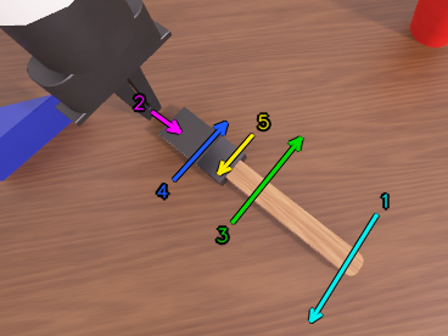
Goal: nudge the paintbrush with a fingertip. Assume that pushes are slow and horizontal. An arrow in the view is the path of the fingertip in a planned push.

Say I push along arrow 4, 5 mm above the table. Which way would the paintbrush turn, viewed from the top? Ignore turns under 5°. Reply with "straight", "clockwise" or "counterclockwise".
clockwise
